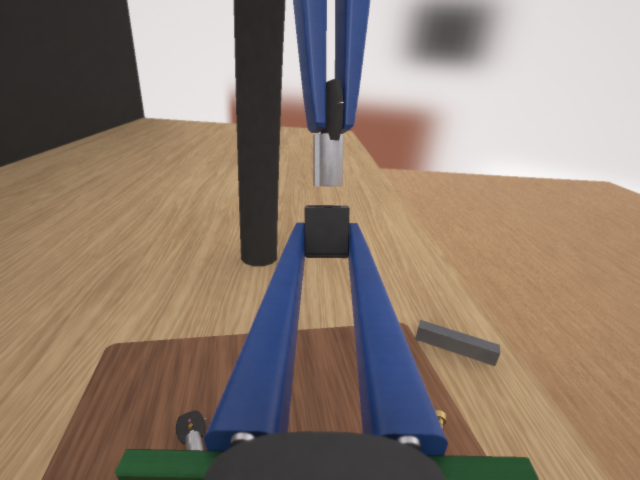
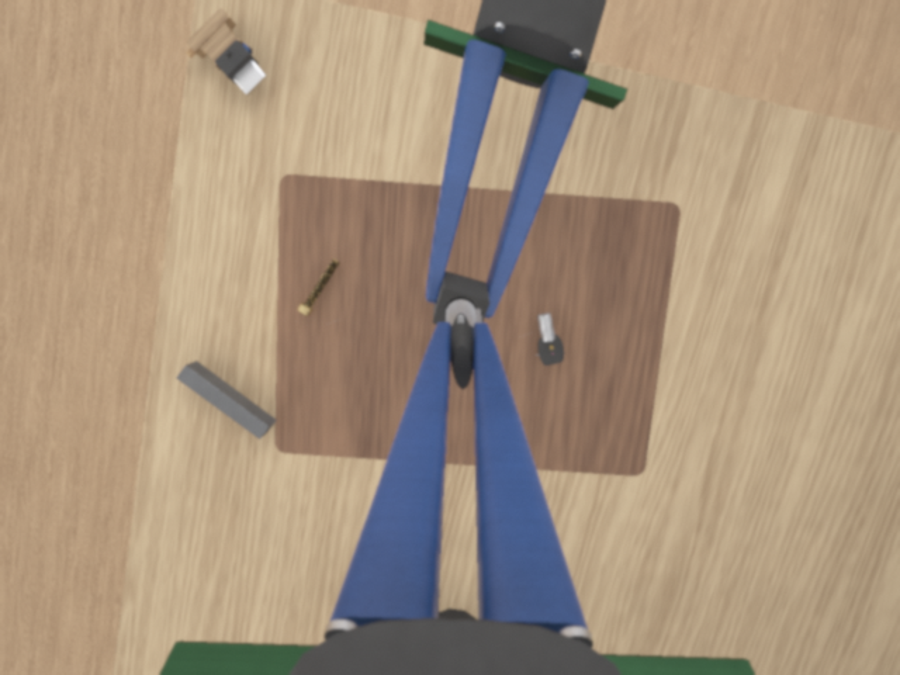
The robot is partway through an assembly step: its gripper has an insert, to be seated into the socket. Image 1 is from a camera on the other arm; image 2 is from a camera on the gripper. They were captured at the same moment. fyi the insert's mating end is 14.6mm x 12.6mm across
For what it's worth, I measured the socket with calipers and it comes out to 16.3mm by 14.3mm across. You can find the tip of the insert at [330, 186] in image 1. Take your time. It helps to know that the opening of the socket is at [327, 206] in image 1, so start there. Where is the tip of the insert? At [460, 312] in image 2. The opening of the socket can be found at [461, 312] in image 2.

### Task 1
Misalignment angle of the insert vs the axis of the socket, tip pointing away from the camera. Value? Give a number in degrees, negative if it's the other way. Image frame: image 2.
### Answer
0.0

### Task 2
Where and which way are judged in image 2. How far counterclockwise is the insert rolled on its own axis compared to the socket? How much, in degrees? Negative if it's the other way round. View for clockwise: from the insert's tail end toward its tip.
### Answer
+18.9

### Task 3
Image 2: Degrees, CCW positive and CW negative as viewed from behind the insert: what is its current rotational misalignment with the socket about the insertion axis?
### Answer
18.9°

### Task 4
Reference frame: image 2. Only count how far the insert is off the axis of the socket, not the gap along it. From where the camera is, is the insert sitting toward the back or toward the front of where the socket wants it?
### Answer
front

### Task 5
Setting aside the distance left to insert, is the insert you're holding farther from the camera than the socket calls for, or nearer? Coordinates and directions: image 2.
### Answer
Nearer

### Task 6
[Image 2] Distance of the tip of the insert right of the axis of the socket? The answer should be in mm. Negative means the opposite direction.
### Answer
0.0
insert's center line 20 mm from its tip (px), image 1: [330, 144]
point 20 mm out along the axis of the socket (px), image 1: [327, 166]
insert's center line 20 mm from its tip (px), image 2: [461, 333]
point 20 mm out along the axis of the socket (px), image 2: [461, 331]
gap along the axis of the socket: 10.3 mm
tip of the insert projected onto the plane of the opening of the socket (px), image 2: [460, 303]
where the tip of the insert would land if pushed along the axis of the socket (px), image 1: [329, 207]
